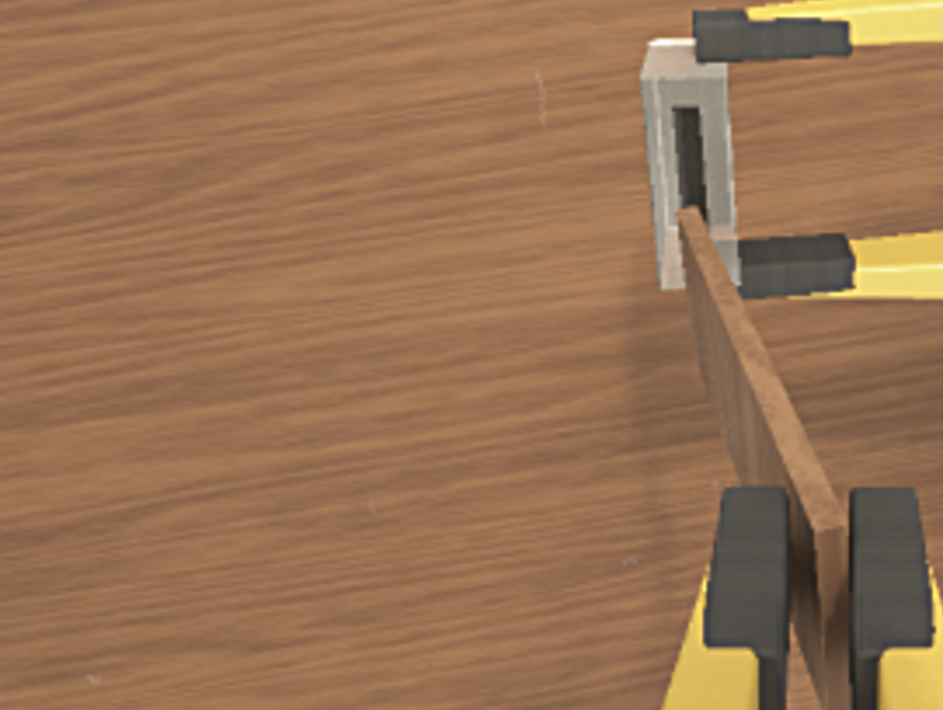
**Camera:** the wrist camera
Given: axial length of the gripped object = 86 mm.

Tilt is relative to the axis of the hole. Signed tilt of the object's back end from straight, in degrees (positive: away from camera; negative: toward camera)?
+4°
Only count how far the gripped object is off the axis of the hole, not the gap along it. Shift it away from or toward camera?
Toward
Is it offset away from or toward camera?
Away
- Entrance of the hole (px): (692, 187)
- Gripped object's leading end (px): (695, 284)
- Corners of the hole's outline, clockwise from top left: (672, 107), (699, 105), (711, 262), (685, 264)
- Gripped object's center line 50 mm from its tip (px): (761, 445)
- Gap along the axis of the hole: 19.7 mm
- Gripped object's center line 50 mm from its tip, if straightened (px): (691, 423)
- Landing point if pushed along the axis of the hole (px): (696, 245)
